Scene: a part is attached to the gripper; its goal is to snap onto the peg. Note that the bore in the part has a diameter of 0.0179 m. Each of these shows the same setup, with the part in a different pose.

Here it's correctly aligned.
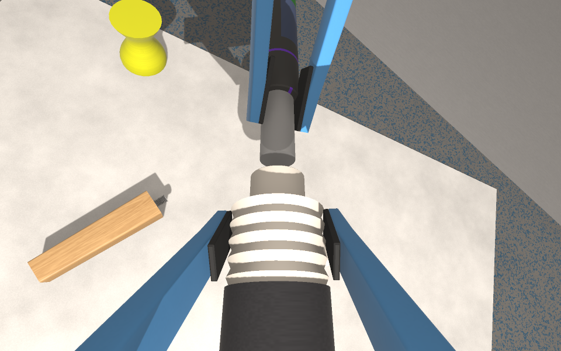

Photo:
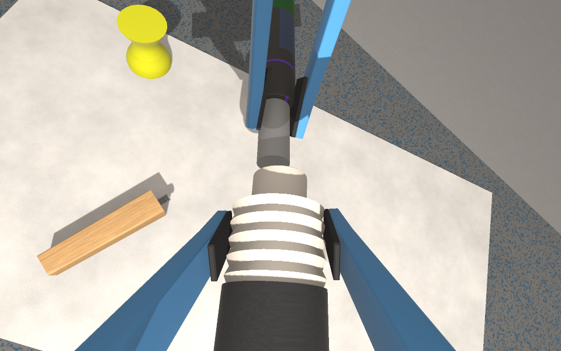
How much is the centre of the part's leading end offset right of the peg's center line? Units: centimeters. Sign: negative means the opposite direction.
+0.3

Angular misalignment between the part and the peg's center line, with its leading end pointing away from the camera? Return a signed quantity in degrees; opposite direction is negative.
-0.1

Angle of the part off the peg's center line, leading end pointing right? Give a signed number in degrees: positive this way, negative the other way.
+1.8

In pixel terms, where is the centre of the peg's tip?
(273, 163)

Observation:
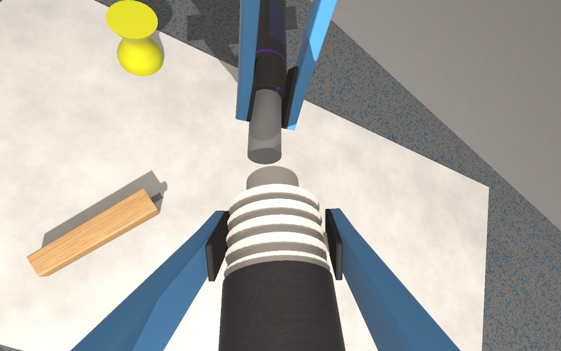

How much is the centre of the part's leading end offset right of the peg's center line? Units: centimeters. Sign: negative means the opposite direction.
+0.4

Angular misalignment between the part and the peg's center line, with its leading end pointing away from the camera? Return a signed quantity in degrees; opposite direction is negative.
+12.9

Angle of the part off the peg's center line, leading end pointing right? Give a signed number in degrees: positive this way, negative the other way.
-2.8

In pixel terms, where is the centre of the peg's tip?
(264, 155)

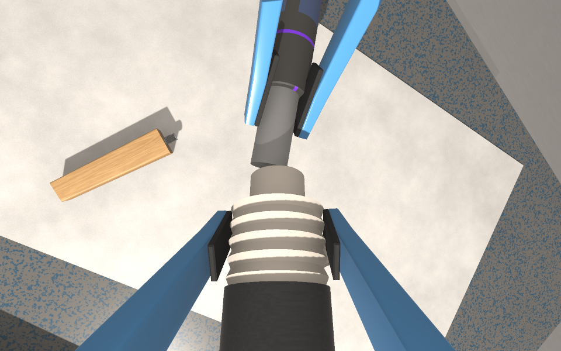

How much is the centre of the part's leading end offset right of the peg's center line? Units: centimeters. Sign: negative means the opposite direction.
+0.5

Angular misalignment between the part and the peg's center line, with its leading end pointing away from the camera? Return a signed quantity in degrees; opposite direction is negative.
+18.7

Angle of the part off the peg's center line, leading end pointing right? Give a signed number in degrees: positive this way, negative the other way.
-8.4

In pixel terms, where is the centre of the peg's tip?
(268, 166)

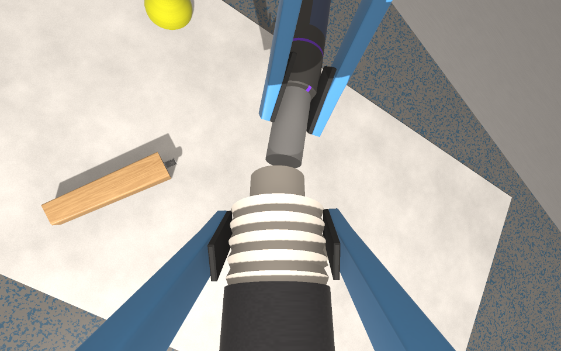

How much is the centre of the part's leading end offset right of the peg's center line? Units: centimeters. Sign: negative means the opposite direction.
-0.1

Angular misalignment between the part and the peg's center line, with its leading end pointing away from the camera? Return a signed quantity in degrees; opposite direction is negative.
+8.4

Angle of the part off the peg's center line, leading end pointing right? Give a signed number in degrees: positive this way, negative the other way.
-8.6

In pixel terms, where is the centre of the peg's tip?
(283, 161)

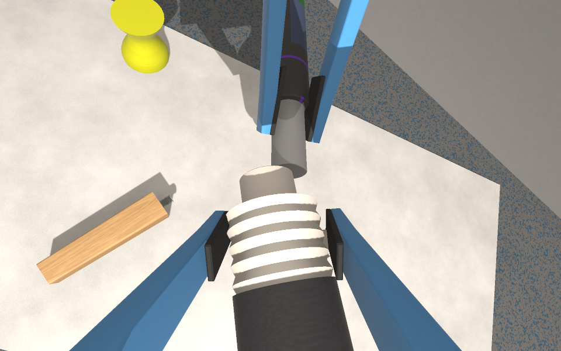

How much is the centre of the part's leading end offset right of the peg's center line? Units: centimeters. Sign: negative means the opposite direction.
-1.0

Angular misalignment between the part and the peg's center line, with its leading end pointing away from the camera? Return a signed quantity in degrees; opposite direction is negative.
+0.6

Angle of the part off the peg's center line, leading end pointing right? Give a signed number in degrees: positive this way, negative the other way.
-9.6

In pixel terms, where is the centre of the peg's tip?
(289, 171)

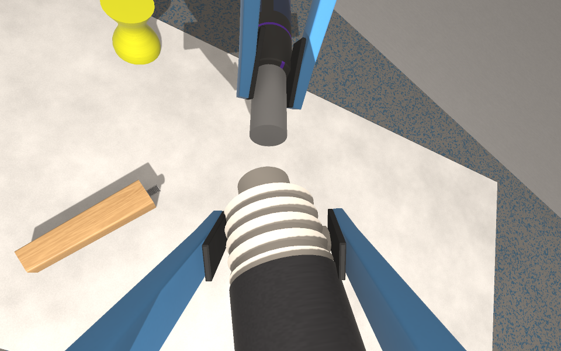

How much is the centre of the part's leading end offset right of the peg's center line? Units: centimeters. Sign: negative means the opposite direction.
-0.2

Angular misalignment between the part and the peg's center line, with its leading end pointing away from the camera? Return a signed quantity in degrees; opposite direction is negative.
+14.6

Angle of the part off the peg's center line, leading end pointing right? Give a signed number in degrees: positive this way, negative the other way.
-10.6

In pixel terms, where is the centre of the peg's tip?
(268, 136)

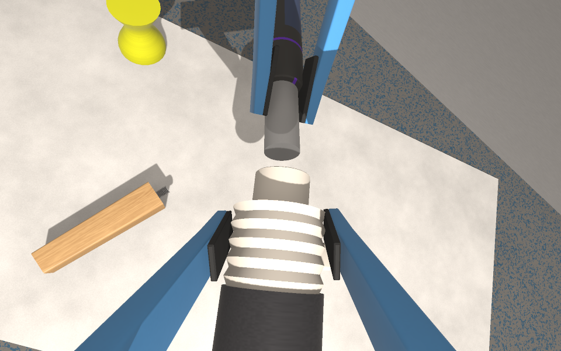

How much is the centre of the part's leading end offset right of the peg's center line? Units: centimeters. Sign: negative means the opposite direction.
0.0

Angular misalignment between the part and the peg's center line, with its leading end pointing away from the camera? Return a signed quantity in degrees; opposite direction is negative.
-6.0

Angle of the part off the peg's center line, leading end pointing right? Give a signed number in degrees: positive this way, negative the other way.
+5.3

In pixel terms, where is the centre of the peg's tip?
(282, 152)
